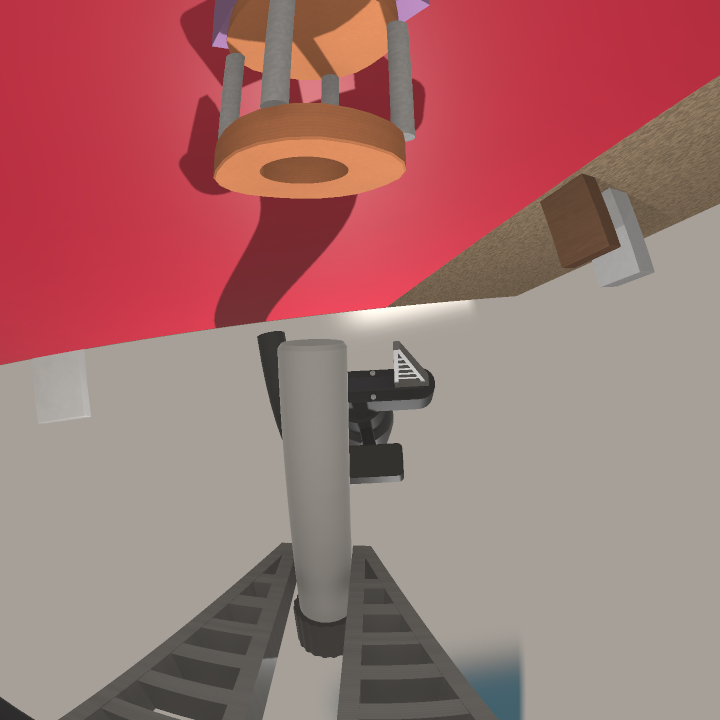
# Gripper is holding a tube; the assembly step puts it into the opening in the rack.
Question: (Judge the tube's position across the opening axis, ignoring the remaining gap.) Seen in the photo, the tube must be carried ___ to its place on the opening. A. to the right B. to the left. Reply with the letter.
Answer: B
